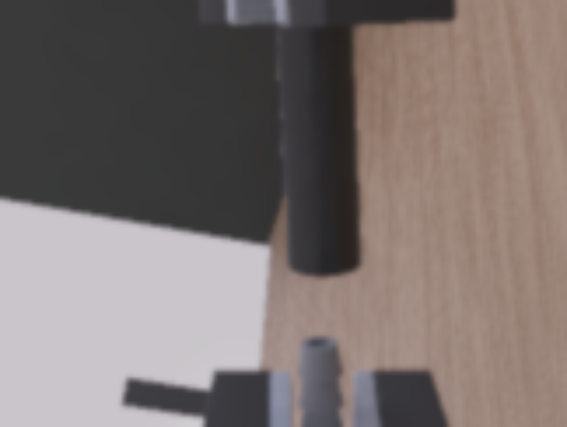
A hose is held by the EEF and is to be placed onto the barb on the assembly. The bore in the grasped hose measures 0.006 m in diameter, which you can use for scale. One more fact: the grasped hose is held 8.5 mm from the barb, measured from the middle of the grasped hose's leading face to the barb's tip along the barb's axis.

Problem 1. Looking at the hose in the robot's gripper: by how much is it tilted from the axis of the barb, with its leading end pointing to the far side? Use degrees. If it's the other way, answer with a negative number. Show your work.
If it were straight, the hose would be seen about 74° from end-on
It's seen about 72° from end-on
Its rear end leans 74 - 72 = 2° to the near side, so its leading end points to the far side
Answer: 2

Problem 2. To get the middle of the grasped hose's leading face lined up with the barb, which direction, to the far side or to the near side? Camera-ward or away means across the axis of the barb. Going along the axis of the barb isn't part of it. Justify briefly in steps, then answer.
Leading end at [325, 266], barb at [319, 342]
Gap along the axis ≈ 8.5 mm
Pushed straight on, it lands at [326, 333]
Its miss has a component of 8.5 px to the far side
Scale that way ≈ 2.89 px/mm
Offset = 8.5 / 2.89 = 2.9 mm
Answer: Near side

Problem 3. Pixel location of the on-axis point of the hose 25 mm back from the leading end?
[316, 61]

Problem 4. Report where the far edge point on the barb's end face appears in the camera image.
[319, 336]

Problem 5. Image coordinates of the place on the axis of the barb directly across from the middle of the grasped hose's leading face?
[317, 273]
